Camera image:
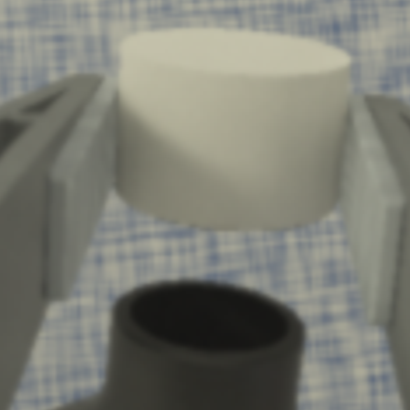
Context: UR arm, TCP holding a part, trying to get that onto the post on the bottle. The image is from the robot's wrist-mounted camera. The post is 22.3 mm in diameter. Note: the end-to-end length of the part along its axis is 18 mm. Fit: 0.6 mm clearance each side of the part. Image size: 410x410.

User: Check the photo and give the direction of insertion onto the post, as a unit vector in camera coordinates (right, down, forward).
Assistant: [-0.10, 0.97, 0.22]

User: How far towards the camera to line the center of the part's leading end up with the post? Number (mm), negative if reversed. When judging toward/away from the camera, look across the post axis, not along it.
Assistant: 16.7

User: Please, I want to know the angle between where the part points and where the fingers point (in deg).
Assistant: 90°

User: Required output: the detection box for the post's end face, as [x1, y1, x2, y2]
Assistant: [115, 279, 302, 359]

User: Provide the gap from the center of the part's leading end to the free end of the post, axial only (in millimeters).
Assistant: 9.4 mm

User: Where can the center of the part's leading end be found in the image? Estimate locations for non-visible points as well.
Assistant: [225, 193]

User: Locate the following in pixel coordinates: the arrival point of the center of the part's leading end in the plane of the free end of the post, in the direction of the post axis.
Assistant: [217, 263]

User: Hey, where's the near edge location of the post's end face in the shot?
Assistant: [204, 357]

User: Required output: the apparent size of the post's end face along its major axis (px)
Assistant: 189 px

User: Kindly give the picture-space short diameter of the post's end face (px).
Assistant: 77 px

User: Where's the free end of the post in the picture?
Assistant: [209, 316]

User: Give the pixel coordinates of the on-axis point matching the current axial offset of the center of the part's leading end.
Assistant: [218, 237]

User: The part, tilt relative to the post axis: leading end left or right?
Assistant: Right

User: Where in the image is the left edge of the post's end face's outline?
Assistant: [115, 304]
